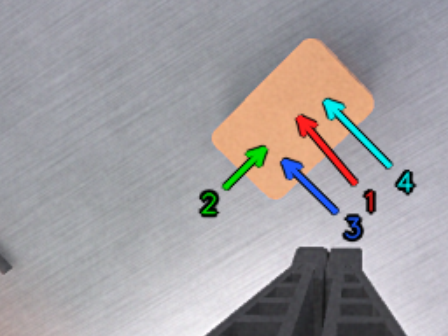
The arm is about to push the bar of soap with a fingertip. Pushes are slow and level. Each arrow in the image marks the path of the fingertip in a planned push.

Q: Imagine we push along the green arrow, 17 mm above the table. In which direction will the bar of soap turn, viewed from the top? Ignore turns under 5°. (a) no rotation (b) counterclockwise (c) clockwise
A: a
